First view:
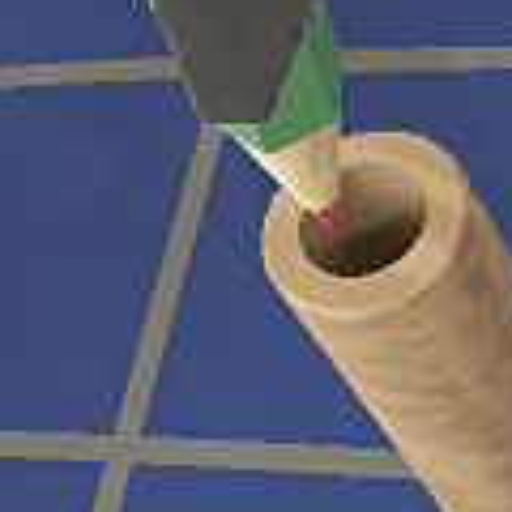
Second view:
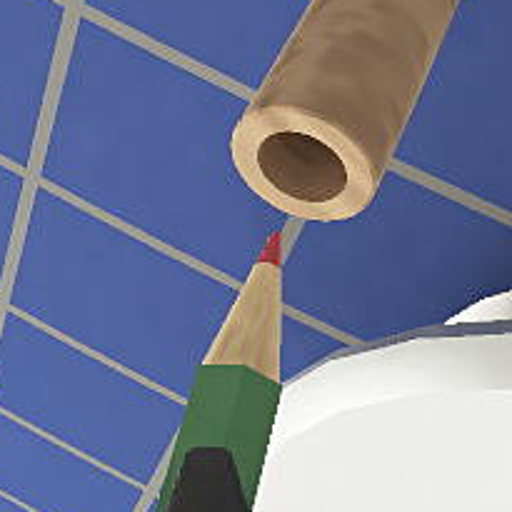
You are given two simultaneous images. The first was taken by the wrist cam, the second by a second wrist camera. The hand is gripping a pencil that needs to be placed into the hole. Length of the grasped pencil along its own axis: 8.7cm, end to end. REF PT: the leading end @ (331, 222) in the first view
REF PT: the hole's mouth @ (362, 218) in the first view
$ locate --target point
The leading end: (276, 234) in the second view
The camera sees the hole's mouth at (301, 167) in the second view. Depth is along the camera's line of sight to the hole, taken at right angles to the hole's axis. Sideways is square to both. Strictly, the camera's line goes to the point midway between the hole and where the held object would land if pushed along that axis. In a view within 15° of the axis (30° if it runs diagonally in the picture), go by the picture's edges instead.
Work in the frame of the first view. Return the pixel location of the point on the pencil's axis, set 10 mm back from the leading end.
(303, 155)
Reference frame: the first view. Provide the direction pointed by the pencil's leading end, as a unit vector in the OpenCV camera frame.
[0.27, 0.22, 0.94]
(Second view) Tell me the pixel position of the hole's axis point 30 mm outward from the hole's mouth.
(185, 380)
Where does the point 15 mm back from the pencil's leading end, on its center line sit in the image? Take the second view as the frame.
(245, 354)
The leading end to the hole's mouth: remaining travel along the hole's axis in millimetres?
6 mm
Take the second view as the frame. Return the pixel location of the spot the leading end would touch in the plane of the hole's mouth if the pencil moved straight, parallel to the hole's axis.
(297, 194)
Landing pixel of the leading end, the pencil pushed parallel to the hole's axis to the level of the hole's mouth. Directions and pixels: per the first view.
(362, 267)
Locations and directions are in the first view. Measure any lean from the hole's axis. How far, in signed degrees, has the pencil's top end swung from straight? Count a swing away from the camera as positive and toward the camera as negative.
-10°
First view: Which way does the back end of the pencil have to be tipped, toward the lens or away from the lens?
Away from the lens
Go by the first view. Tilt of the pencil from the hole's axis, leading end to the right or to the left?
Left
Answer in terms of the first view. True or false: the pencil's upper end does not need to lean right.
true
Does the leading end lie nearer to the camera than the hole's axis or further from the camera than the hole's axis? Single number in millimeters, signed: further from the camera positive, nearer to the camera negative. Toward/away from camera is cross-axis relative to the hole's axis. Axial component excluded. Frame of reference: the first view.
-4
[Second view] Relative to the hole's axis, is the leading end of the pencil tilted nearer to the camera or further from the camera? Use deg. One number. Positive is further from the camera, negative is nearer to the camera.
-4
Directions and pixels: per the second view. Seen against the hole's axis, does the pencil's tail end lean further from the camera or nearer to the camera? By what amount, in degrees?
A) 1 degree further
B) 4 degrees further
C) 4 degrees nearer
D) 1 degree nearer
B
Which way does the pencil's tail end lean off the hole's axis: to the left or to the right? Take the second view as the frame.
Right
